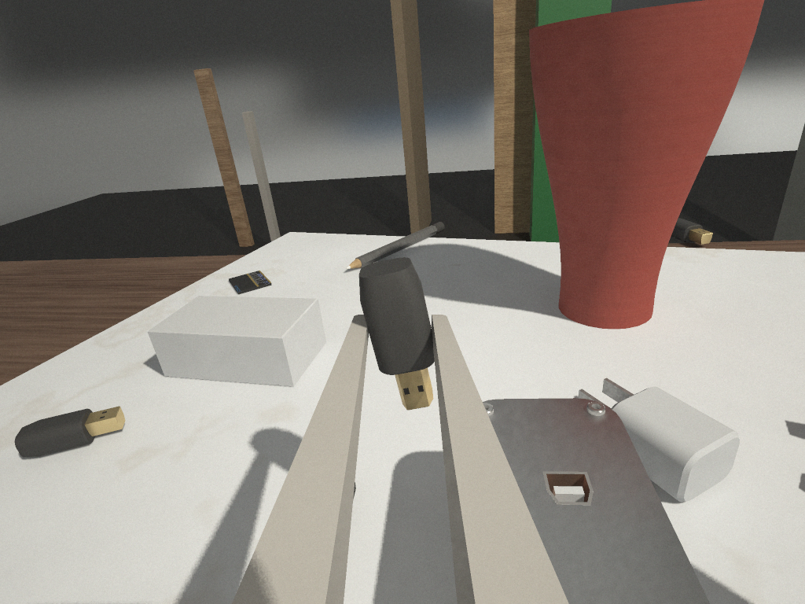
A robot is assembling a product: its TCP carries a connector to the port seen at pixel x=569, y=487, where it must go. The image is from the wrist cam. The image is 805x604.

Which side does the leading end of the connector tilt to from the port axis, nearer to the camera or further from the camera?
Nearer

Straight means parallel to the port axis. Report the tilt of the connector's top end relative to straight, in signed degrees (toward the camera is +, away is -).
-2°

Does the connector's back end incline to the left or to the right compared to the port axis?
Left

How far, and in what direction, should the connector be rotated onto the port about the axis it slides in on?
6 degrees clockwise

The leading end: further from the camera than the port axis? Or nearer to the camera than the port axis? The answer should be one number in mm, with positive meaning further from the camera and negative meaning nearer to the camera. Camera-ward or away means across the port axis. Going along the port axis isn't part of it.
13
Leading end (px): (418, 400)
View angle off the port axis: 43°
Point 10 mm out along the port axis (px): (572, 454)
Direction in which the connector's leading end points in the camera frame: [0.22, 0.90, 0.38]
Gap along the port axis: 14 mm
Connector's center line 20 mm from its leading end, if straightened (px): (411, 332)
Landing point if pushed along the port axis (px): (422, 441)
